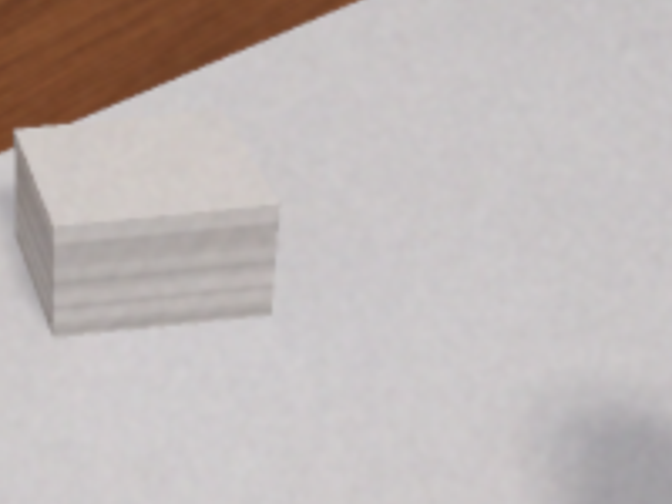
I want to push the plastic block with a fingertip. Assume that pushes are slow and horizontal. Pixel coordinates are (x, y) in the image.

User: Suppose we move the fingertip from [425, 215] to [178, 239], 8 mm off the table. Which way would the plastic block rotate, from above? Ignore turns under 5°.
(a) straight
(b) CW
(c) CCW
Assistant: a
